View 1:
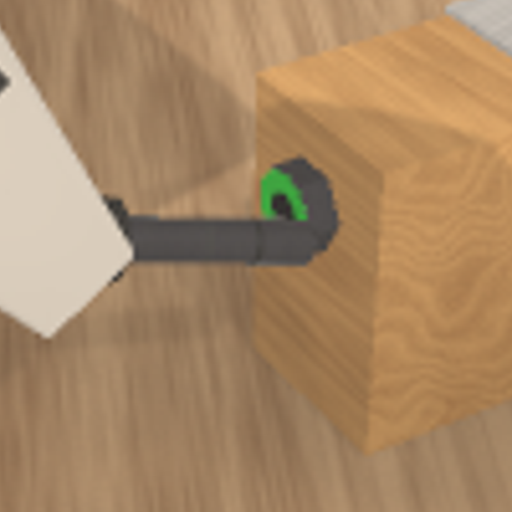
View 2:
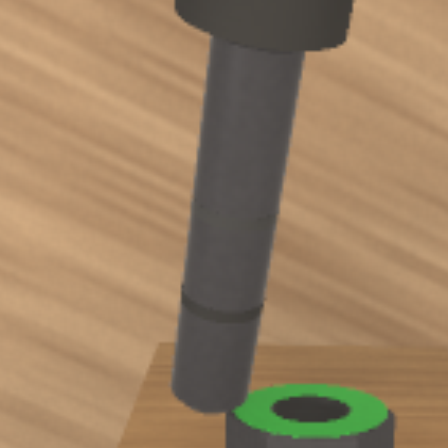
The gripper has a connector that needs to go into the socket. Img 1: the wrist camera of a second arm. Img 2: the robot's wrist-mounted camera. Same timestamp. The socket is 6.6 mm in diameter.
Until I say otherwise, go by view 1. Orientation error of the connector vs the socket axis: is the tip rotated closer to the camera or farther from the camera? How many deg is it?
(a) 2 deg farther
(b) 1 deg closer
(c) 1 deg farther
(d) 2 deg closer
a

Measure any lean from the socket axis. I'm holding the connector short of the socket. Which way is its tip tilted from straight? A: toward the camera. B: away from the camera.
B

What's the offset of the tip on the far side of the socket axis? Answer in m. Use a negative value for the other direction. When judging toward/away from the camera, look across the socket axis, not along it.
-0.0067

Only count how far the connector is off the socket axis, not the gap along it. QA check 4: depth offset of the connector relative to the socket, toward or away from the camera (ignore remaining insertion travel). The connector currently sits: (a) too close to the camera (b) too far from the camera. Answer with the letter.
a

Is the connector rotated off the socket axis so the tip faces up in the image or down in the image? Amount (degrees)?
Down, 17 deg

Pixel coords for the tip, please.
x=311, y=242

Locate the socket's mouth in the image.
x=283, y=213

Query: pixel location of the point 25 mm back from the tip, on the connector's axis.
x=147, y=240

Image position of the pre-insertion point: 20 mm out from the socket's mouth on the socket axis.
x=161, y=253

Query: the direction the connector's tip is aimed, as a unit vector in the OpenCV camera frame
[0.90, -0.05, 0.42]

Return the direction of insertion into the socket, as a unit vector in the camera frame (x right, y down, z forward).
[0.87, -0.34, 0.36]

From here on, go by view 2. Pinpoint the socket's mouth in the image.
x=311, y=409

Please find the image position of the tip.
x=208, y=398

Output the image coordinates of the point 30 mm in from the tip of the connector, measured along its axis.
x=261, y=20

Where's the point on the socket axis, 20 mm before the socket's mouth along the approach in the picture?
x=317, y=156

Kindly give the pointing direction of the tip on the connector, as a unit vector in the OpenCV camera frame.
[-0.16, 0.79, 0.59]

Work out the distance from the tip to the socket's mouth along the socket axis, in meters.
0.0008 m

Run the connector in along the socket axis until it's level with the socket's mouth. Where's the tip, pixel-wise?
x=208, y=407

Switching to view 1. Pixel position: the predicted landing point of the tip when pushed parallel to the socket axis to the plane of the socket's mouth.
x=316, y=240

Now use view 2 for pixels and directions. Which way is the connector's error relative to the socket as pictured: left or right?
Left

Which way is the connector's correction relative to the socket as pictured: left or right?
Right
